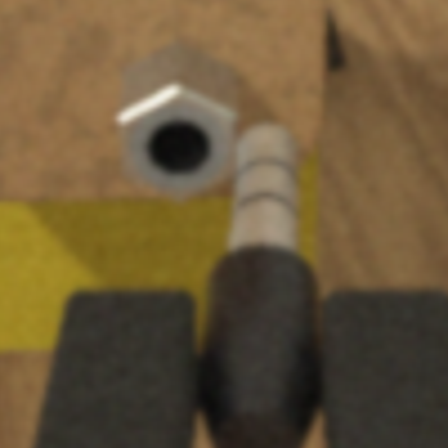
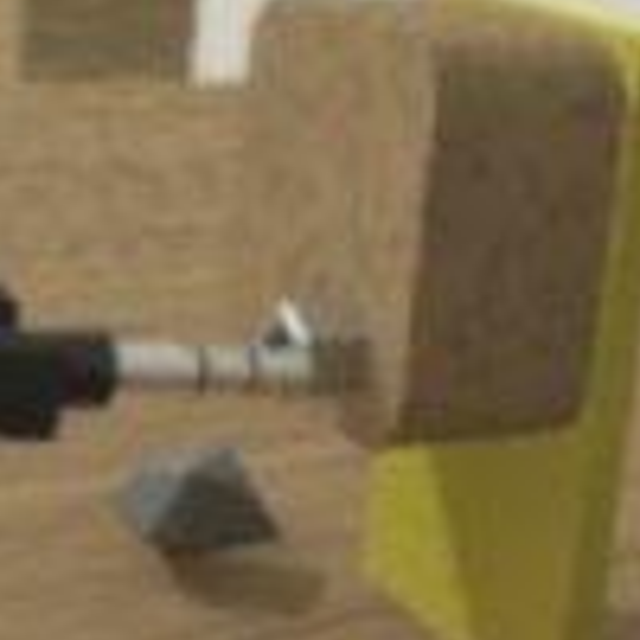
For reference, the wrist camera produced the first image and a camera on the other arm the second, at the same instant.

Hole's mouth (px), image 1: x=179, y=147
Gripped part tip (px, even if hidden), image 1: x=268, y=147
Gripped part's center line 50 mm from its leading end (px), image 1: x=258, y=425
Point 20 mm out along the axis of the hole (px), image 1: x=178, y=252
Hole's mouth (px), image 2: x=280, y=352
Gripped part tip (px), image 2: x=307, y=372
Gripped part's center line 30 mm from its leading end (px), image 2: x=104, y=369
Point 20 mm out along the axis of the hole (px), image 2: x=151, y=362
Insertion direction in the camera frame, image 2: [0.81, -0.09, 0.59]
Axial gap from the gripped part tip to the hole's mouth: 0.3 mm
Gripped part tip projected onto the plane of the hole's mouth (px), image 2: x=309, y=372
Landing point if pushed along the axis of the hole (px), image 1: x=267, y=145
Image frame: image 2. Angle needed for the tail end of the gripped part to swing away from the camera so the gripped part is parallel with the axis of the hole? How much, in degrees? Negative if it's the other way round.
-2
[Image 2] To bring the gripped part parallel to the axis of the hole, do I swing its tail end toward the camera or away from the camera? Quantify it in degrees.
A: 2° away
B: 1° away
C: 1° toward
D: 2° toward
D
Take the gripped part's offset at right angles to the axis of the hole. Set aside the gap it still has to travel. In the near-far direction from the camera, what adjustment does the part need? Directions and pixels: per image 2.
Move it farther from the camera.
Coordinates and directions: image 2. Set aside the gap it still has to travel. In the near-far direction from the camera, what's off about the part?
It's too near the camera.
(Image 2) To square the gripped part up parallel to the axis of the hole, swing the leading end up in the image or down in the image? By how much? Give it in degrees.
Up, 5°
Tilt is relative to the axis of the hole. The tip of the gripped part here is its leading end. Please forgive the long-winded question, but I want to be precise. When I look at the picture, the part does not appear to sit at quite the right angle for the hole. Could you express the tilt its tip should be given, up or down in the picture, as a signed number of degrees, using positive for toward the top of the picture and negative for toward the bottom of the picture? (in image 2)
+5°
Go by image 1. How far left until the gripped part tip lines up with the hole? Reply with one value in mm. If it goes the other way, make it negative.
+9.4
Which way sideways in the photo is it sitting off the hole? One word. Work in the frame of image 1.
right
